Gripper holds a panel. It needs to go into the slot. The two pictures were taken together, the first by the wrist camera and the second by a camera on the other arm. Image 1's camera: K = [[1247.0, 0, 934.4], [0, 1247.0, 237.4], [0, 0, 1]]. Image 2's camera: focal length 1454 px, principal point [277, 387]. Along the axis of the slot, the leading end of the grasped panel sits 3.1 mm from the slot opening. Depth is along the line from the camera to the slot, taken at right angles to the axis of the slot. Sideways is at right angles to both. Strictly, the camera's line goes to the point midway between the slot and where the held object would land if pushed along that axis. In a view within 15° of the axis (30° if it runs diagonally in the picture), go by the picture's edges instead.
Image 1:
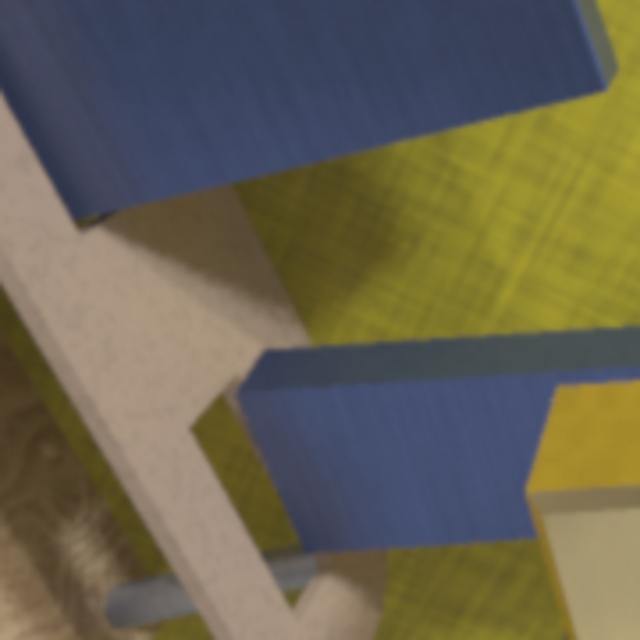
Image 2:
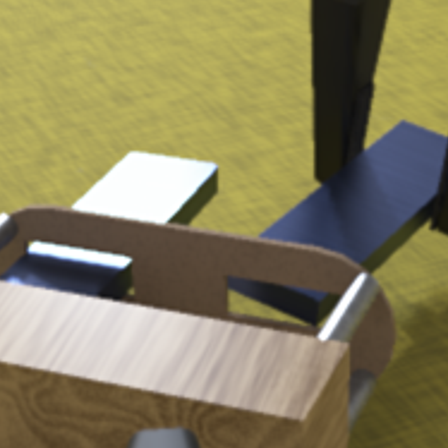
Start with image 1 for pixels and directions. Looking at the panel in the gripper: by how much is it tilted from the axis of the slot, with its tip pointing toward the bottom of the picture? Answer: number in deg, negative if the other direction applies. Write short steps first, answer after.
Tip at [282, 454]
20 mm back along its center line: [498, 440]
If it were straight, that would be at [488, 406]
The difference has a component of 34.7 px toward the bottom of the picture
At about 10.71 px/mm, that's 34.7 / 10.71 = 3.2 mm
Its back end leans asin(3.2 / 20) = 9° that way, so its tip points toward the top of the picture
Answer: -9
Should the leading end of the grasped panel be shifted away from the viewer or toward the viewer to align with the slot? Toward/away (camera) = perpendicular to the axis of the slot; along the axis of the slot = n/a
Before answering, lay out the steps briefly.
Image 1: tip at [282, 454], slot at [265, 501]
Image 2: tip at [270, 294], slot at [285, 301]
Let g be the gap along the axis, d the offset away from image 1's camera, and s the offset downward in image 1
s ≈ -3.9 mm
In image 1 it looks 2.1 mm out along the axis: 0.85 g + 0.52 d + 0.01 s = 2.1
In image 2 it looks -2.9 mm across the axis (right is positive): 0.85 d + 0.53 s = -2.9
Solving: g = 3.1 mm, d = -1.0 mm
Answer: away
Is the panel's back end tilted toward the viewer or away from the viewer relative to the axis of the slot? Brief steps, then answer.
If it were straight, the panel would be seen about 59° from end-on
It's seen about 64° from end-on
Its back end leans 64 - 59 = 5° away from the viewer, so its tip points toward the viewer
Answer: away
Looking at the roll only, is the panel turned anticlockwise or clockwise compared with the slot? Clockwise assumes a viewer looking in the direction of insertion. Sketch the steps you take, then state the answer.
Across its tip, its midline runs from [247, 370] to [315, 530]
Matched to the slot, that would run from [254, 361] to [309, 541]
So it's rolled about 9° anticlockwise
Answer: anticlockwise
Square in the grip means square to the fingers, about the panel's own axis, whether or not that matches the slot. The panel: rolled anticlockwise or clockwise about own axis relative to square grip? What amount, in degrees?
0°
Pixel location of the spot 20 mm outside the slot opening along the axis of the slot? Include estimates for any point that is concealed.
[469, 454]
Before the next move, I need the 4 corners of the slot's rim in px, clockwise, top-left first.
[232, 378], [332, 565], [298, 623], [188, 427]
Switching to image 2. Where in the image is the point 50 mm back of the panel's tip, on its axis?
[391, 189]
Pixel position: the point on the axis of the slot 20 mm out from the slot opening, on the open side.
[319, 252]
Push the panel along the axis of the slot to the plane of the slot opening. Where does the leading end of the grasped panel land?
[265, 302]
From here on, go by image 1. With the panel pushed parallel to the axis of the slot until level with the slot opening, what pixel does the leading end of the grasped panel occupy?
[251, 461]
